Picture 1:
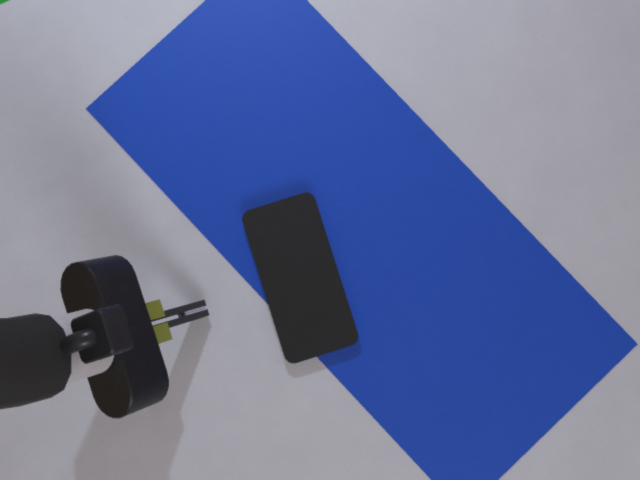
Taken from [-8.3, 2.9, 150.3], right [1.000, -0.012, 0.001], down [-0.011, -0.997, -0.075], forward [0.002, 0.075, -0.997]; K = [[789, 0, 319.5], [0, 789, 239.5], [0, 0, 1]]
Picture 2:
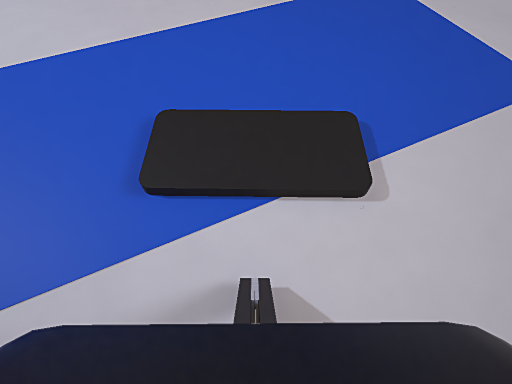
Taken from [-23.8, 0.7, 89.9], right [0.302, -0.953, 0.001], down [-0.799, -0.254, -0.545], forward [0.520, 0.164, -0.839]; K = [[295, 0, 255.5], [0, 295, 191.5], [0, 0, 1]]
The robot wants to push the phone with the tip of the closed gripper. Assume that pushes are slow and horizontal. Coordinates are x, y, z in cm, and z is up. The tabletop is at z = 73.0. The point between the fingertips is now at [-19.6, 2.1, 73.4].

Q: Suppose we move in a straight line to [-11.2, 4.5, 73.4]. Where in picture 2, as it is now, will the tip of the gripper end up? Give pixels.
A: [258, 162]

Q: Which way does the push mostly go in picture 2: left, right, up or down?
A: up

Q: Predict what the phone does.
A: It slides along with almost no turn.

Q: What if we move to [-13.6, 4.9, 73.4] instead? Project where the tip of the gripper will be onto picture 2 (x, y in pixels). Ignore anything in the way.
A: [241, 187]
